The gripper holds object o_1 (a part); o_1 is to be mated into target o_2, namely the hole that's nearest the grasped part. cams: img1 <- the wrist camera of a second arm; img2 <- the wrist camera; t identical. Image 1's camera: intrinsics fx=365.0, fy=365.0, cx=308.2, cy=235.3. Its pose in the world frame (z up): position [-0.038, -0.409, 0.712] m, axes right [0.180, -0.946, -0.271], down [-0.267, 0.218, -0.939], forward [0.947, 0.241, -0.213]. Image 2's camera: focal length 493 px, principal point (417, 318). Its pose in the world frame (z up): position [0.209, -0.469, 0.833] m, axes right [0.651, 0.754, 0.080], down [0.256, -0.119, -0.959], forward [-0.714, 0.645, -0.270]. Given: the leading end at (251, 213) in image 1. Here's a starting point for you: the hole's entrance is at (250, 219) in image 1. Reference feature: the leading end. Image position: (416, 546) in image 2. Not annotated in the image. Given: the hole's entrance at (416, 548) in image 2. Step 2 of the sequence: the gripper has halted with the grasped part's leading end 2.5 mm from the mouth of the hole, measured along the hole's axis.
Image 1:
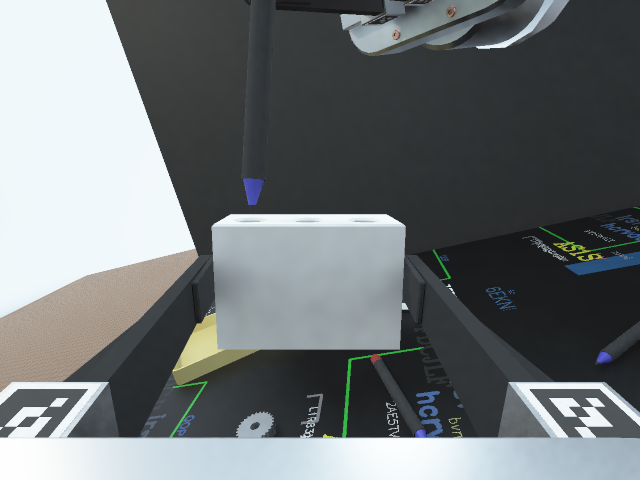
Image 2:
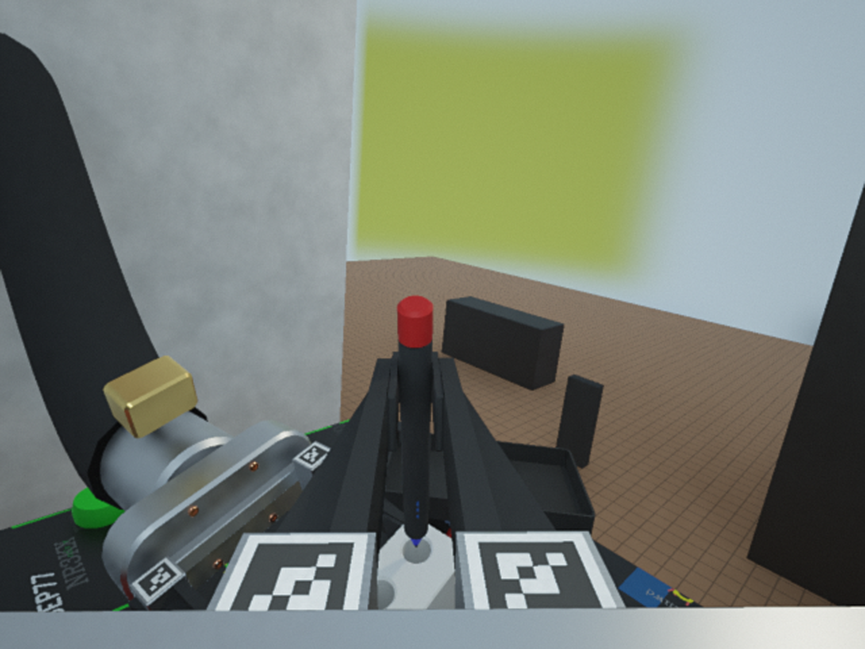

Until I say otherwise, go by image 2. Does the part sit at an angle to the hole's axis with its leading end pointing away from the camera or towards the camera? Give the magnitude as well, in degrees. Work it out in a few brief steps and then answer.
If it were straight, the part would be seen about 36° from end-on
It's seen about 28° from end-on
Its rear end leans 36 - 28 = 8° towards the camera, so its leading end points away from the camera
So: 8° away
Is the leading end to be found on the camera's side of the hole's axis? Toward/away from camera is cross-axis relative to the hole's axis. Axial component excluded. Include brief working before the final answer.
Image 2: leading end at (416, 546), hole at (416, 548)
Image 1: leading end at (251, 213), hole at (250, 219)
Let g be the gap along the axis, d the offset away from image 2's camera, and s the offset to the right in image 2
s ≈ 0.0 mm
In image 2 it looks 0.9 mm out along the axis: 0.58 g + 0.81 d = 0.9
In image 1 it looks 2.5 mm out along the axis: 0.99 g - 0.08 d + 0.11 s = 2.5
Solving: g = 2.5 mm, d = -0.7 mm
So: yes
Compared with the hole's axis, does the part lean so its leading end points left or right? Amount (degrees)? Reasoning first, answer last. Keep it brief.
Leading end at (416, 546)
50 mm back along its center line: (415, 466)
If it were straight, that would be at (407, 451)
The difference has a component of 6.8 px right
At about 2.99 px/mm, that's 6.8 / 2.99 = 2.3 mm
Its rear end leans asin(2.3 / 50) = 3° that way, so its leading end points left
So: 3° left
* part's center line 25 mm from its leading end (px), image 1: (255, 148)
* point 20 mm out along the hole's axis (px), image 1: (248, 167)
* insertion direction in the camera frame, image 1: [0.00, 0.98, 0.18]
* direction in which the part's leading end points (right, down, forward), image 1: [-0.06, 1.00, 0.06]
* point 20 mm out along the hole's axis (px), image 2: (413, 514)
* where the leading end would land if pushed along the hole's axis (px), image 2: (416, 550)
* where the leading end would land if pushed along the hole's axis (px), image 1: (251, 219)
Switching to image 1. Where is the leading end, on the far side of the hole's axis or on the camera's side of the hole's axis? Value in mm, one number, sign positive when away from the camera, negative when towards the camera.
+0.4
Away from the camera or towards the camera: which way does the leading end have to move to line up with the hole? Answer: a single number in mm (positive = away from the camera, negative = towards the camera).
-0.4
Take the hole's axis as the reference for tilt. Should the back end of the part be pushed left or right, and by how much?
Left, 5°
